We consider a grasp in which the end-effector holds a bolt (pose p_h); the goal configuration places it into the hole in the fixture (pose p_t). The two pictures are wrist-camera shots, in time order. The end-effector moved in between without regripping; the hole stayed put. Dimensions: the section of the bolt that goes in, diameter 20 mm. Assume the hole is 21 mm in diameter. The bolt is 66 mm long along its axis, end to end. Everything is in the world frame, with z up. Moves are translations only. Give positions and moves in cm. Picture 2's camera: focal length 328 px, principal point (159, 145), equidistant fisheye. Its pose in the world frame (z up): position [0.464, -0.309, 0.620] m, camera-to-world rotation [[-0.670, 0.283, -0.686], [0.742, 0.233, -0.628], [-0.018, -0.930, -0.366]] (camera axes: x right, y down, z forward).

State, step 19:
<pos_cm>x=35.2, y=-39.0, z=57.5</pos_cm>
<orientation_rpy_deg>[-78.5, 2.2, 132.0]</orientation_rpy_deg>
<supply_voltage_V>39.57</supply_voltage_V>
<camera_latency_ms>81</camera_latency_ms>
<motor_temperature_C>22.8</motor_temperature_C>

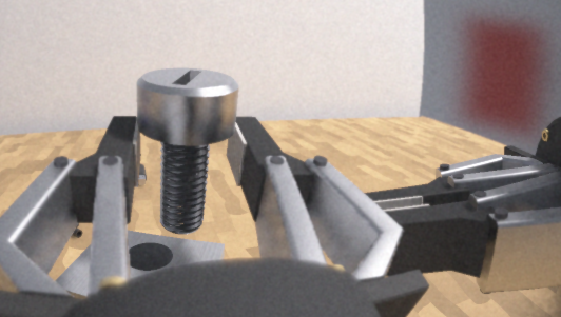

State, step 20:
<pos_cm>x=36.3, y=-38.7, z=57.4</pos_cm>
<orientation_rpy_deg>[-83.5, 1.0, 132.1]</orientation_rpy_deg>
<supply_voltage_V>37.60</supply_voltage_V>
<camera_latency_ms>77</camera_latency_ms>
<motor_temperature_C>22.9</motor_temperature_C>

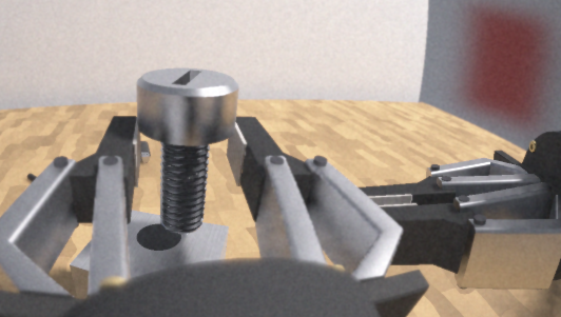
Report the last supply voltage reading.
37.60 V

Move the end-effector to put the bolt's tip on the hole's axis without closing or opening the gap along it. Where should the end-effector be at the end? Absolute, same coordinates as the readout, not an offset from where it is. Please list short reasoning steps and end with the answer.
Now at x=36.3, y=-38.7, z=57.4
Move by x=0.7, y=-0.8, z=0.0
x: 36.3 + 0.7 = 37.0
y: -38.7 - 0.8 = -39.5
z: 57.4 + 0.0 = 57.4
Answer: x=37.0, y=-39.5, z=57.4
